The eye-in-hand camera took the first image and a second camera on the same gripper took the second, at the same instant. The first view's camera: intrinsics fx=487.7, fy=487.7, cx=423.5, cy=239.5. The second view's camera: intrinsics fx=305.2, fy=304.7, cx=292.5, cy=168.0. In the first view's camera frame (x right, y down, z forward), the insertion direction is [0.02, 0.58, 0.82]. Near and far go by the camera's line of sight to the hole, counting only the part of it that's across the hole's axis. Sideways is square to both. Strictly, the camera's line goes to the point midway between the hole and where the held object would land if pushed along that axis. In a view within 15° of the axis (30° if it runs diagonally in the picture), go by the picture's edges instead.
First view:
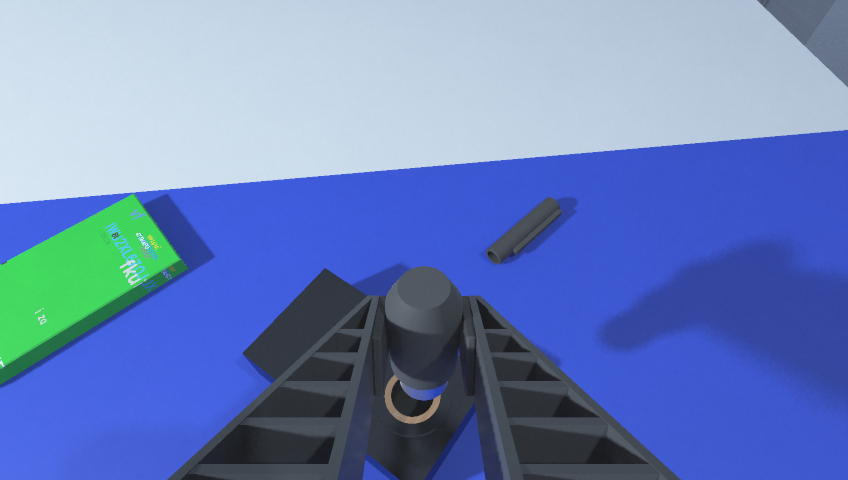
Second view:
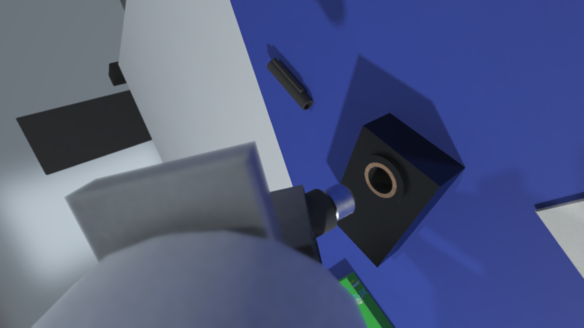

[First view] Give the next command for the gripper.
Swing the gripped object's back end 6.5° nearer to the camera, pivoting on its leading end. Shift the gripped object 4.3 mm to the left and 4.5 mm further from the camera. Then slide it straight in.
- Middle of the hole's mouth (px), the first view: [412, 394]
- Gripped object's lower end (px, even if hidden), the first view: [423, 380]
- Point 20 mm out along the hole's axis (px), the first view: [410, 375]
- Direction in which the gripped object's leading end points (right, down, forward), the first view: [0.00, 0.67, 0.75]
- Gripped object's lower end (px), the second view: [347, 196]
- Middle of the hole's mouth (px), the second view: [379, 180]
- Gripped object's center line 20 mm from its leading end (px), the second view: [312, 214]
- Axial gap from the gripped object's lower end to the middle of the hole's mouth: 27.6 mm
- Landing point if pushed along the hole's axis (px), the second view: [384, 173]
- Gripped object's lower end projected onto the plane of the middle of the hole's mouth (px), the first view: [425, 406]
